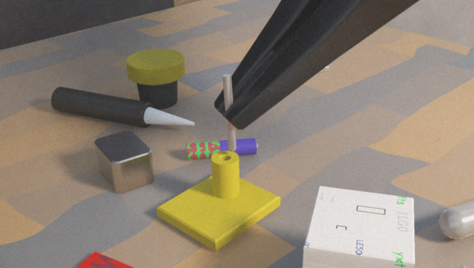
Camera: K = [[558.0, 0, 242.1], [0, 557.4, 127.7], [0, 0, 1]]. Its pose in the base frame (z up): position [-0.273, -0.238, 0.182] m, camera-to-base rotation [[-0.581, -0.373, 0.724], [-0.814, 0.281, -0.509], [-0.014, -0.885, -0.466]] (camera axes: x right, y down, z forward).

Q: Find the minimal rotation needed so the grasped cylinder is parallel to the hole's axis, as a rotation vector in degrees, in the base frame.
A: [1, -4, 0]
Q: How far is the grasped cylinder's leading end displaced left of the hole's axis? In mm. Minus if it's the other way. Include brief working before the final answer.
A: Tip at (232, 151), hole at (225, 157)
Gap along the axis ≈ 2.3 mm
Pushed straight in, it lands at (232, 155)
Its miss has a component of 7.7 px right
Scale that way ≈ 1.86 px/mm
Offset = 7.7 / 1.86 = 4.1 mm
Answer: -4.1
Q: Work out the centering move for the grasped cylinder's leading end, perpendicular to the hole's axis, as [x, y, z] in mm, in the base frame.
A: [0.4, 4.7, 0.0]
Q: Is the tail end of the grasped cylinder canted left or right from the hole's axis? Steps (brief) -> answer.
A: Tip at (232, 151)
30 mm back along its center line: (228, 99)
If it were straight, that would be at (231, 100)
The difference has a component of 2.6 px left
At about 1.95 px/mm, that's 2.6 / 1.95 = 1.3 mm
Its tail end leans asin(1.3 / 30) = 2° that way, so its tip points right
Answer: Left
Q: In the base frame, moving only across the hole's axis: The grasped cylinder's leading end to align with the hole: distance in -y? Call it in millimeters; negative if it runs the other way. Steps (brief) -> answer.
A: Move right ≈ -4.1 mm, along [-0.55, -0.83, 0.00]
Move away from the camera ≈ -2.3 mm, along [0.83, -0.55, 0.00]
y: -4.1 × -0.83 + -2.3 × -0.55 = 4.7 mm
Answer: -4.7
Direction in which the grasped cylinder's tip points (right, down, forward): [0.06, 0.90, 0.42]
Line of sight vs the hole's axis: 59 degrees
